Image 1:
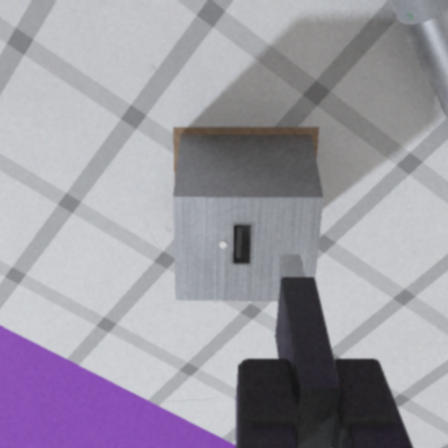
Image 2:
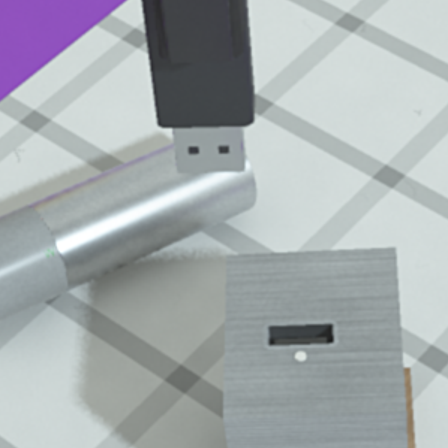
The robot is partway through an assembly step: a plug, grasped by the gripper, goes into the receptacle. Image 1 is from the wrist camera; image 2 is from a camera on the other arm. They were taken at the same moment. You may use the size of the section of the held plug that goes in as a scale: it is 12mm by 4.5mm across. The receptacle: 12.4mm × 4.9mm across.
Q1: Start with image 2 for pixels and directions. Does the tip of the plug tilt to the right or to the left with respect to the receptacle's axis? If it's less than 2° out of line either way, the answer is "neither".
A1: neither
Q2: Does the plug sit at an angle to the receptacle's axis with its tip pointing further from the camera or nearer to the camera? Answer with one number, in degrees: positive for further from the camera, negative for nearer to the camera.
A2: -3
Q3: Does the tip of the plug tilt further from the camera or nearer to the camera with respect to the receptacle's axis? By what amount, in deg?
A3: nearer, 3°
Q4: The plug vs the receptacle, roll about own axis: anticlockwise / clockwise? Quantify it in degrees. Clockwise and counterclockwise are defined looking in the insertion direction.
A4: clockwise, 1°
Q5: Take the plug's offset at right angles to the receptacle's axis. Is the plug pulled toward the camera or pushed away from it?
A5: pushed
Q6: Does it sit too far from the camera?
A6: Yes.
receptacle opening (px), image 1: [242, 244]
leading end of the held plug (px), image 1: [288, 276]
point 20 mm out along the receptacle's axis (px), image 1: [243, 284]
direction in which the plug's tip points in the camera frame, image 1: [0.00, -0.64, 0.77]
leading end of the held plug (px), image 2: [211, 165]
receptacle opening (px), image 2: [300, 334]
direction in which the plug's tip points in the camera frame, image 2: [0.11, 0.71, 0.70]
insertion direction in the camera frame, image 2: [0.13, 0.67, 0.73]
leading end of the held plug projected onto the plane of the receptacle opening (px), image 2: [230, 298]
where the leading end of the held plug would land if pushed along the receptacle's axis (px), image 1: [280, 200]
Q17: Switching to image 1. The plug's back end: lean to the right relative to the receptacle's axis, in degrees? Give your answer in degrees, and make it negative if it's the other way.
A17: 3
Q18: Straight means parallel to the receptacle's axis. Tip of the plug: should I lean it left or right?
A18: Right.
